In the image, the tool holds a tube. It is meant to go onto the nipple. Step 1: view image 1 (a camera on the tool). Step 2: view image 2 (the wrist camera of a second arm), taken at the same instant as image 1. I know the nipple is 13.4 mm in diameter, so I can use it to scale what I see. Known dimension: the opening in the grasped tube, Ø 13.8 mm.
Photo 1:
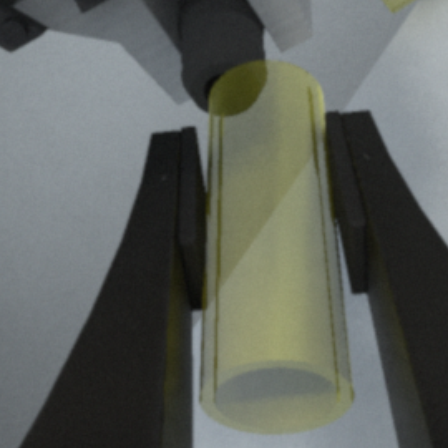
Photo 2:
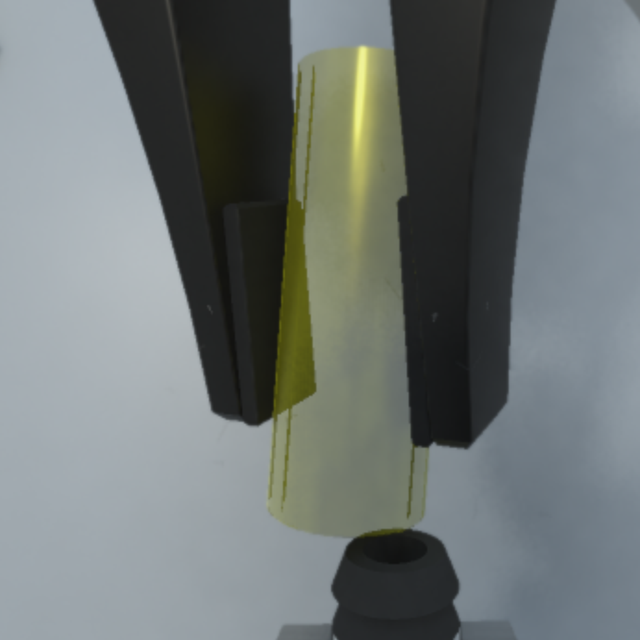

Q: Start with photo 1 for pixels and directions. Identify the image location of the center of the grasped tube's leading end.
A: [266, 101]
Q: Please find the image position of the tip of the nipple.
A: [225, 90]
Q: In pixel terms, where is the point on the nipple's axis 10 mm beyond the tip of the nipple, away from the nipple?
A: [228, 134]
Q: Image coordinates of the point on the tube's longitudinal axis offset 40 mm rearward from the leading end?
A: [274, 343]
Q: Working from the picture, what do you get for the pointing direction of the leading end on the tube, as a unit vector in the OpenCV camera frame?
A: [-0.01, -0.69, 0.72]
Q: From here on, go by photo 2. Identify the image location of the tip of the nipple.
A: [395, 549]
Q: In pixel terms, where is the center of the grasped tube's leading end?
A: [346, 508]
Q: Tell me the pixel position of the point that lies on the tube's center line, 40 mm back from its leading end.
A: [372, 138]
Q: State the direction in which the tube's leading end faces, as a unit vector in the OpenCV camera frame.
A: [-0.07, 1.00, 0.00]
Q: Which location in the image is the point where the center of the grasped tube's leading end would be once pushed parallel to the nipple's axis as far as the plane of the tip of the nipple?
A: [346, 538]
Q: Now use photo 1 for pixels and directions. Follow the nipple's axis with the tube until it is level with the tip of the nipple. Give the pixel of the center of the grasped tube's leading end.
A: [264, 87]
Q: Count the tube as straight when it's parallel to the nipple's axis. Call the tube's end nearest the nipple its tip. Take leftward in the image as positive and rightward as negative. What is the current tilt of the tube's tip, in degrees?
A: -3°
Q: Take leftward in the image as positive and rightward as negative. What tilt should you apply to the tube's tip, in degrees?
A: 3°
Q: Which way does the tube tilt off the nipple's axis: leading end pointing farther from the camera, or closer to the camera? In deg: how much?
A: Closer, 4°
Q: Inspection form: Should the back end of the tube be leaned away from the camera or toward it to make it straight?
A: The back end should be leaned 4° toward the camera.
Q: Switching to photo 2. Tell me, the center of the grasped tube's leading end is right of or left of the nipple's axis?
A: Left
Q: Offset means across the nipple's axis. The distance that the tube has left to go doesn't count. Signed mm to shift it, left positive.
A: -5 mm
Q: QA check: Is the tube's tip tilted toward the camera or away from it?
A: The tip is tilted 2° toward the camera.
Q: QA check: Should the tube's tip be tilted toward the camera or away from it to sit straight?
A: The tip should be tilted 2° away from the camera.
